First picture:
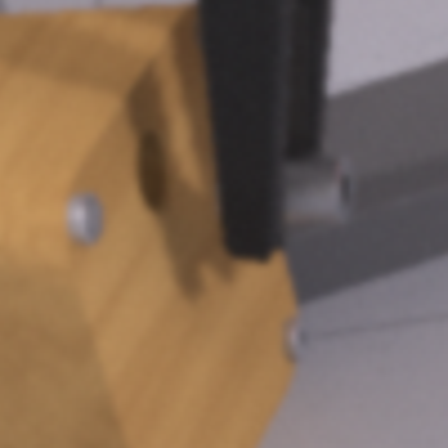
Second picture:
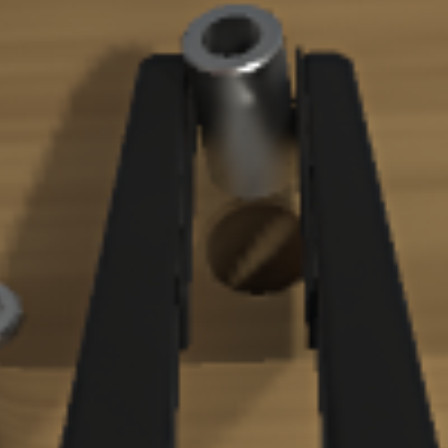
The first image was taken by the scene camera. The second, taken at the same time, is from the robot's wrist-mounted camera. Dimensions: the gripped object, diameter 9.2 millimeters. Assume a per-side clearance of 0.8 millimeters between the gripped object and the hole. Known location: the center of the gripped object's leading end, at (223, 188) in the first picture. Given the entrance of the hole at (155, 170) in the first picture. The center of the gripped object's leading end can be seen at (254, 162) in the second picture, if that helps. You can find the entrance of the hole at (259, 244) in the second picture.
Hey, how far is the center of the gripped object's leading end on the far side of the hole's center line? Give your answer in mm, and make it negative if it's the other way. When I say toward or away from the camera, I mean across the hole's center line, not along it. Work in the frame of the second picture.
+3
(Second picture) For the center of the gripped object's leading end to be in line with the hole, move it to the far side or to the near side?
near side
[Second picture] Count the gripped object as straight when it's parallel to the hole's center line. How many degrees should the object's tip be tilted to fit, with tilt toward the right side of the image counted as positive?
-3°
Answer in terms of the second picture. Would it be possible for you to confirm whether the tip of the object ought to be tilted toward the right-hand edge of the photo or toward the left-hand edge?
It ought to be tilted toward the left-hand edge.
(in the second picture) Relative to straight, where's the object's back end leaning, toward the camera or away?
It's leaning away from the camera.
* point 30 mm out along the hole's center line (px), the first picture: (368, 159)
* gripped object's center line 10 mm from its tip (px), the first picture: (297, 188)
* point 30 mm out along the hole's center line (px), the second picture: (240, 42)
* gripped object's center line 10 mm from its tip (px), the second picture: (241, 88)
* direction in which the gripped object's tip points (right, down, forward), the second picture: [0.14, 0.75, 0.65]
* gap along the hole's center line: 9 mm
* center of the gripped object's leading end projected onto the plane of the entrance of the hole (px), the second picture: (259, 216)
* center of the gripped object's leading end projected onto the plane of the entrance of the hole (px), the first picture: (161, 191)
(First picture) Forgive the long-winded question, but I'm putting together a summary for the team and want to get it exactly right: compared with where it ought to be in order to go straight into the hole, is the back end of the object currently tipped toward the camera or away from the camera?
Away
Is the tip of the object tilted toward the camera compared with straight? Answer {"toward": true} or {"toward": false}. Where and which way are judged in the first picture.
{"toward": true}
